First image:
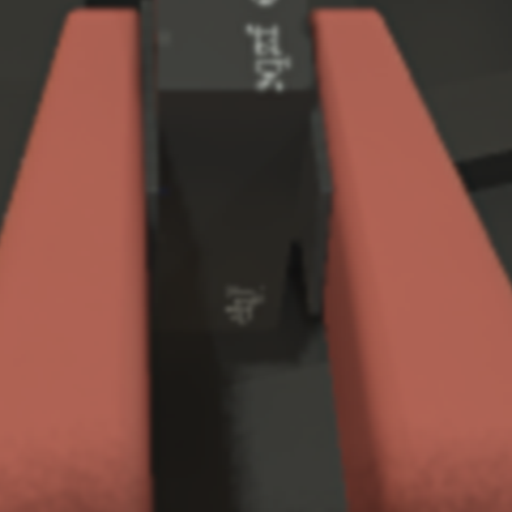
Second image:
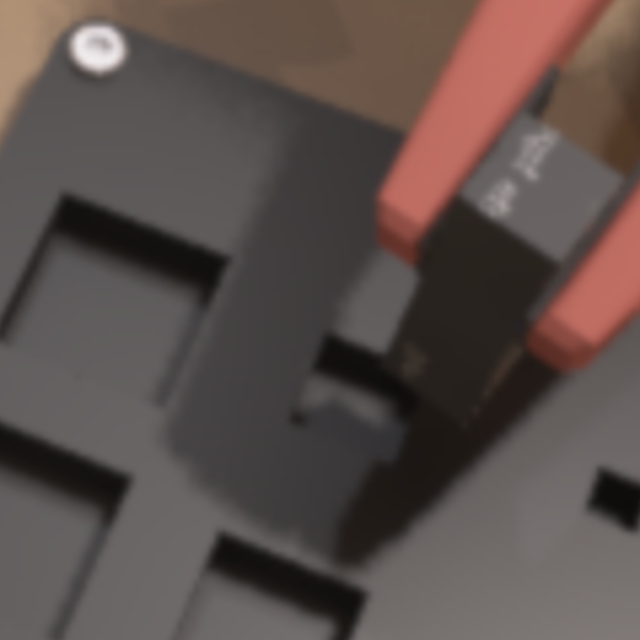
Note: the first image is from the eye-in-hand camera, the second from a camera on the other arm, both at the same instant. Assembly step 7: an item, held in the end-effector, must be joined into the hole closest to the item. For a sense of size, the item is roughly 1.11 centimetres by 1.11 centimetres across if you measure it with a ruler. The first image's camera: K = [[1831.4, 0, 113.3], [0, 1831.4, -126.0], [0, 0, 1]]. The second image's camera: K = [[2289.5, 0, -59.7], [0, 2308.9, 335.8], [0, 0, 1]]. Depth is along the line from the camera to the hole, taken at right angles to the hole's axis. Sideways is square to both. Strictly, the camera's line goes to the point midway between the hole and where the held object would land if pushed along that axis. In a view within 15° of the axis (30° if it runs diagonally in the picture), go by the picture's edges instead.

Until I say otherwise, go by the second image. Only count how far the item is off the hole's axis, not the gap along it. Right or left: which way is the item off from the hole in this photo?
It's off to the right.
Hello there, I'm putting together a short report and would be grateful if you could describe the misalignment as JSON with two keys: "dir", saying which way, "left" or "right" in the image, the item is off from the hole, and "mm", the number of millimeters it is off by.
{"dir": "right", "mm": 7}
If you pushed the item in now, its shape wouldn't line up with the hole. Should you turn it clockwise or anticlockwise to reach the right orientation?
Turn it anticlockwise.
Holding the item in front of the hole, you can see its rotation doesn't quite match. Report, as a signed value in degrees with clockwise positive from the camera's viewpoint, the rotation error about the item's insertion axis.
+15 degrees
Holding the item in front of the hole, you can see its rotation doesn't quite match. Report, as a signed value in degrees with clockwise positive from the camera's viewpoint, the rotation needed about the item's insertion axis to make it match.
-15 degrees
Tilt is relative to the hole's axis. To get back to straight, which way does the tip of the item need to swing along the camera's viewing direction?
Toward the camera
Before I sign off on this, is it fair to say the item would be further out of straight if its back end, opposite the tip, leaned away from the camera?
No
